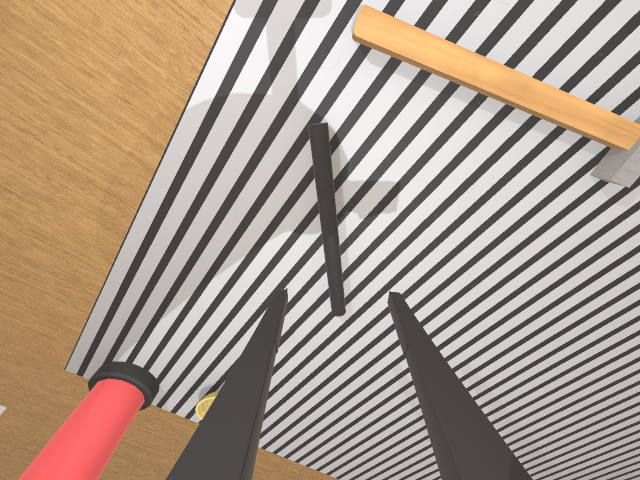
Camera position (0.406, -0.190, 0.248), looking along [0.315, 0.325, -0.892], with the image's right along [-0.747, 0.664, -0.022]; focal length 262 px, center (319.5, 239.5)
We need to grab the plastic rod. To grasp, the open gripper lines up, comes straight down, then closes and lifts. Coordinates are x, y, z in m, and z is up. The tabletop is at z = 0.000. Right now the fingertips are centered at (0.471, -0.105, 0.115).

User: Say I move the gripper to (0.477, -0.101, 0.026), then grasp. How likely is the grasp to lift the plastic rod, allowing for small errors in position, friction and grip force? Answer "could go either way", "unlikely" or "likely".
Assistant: unlikely
